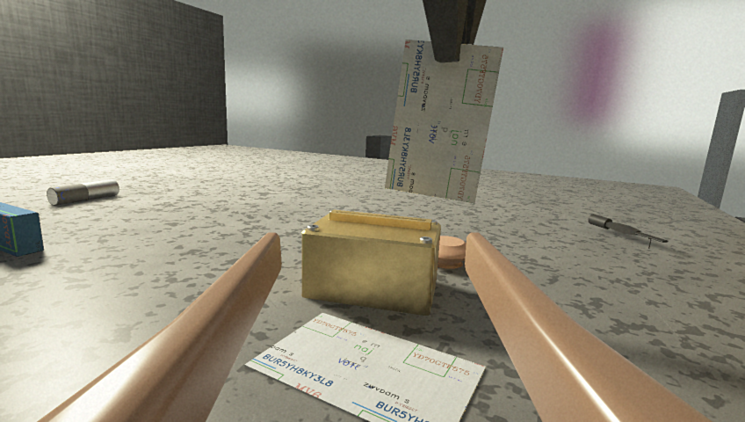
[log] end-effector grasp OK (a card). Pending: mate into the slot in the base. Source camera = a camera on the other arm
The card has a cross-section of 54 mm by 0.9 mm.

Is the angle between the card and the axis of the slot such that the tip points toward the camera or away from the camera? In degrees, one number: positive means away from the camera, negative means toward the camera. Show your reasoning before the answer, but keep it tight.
If it were straight, the card would be seen about 79° from end-on
It's seen about 83° from end-on
Its rear end leans 83 - 79 = 4° away from the camera, so its tip points toward the camera
Answer: -4
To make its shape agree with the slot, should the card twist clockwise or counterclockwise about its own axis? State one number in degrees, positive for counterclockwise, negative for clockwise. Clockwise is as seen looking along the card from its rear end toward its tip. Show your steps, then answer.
Across its tip, its midline runs from (386, 188) to (472, 203)
Matched to the slot, that would run from (386, 188) to (472, 202)
So it's rolled about 2° clockwise
Answer: +2
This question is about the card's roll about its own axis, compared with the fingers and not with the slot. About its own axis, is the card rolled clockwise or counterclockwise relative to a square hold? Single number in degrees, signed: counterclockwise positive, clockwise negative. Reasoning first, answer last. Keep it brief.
Across its tip, its midline runs from (386, 188) to (472, 203)
Square in the fingers, that would run from (392, 187) to (469, 204)
So it's rolled about 21° counterclockwise
Answer: +21
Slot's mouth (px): (380, 215)
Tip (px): (428, 195)
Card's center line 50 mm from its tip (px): (442, 109)
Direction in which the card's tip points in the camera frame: [-0.13, 0.97, 0.19]
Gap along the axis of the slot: 14.0 mm
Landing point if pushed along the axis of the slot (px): (426, 218)
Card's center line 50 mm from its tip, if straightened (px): (435, 108)
